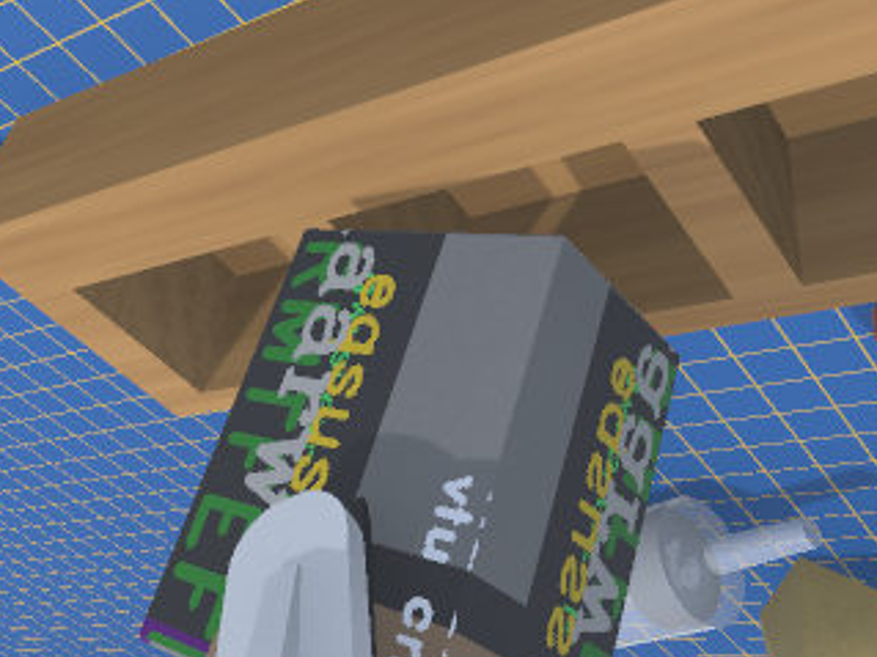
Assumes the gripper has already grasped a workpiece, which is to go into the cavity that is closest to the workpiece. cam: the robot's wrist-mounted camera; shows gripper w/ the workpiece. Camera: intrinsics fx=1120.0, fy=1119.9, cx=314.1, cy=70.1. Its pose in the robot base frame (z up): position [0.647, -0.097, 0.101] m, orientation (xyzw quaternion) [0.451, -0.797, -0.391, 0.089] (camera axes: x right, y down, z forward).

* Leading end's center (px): (486, 287)
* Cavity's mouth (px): (525, 258)
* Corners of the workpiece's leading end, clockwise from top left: (305, 226), (564, 233), (681, 352), (428, 326)
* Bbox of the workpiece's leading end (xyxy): [305, 226, 681, 352]
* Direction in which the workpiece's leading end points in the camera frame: [0.36, -0.81, 0.46]
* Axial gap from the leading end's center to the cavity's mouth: 8.2 mm
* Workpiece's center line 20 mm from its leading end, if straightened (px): (463, 460)
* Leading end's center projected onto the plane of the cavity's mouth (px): (493, 226)
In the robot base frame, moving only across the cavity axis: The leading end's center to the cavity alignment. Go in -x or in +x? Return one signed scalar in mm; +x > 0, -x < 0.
-6.6
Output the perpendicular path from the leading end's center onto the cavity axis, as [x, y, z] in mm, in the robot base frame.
[-6.6, -0.5, 0.0]
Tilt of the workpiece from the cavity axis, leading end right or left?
Right
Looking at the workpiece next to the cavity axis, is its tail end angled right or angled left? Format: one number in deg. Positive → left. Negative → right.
+10
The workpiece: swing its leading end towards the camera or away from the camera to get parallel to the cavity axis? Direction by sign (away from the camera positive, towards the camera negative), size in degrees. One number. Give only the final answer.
+13
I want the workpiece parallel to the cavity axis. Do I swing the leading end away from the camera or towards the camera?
Away
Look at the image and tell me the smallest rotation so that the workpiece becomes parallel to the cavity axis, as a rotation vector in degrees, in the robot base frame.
[16, 6, 0]
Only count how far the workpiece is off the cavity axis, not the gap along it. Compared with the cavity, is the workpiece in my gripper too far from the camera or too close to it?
It's too close to the camera.
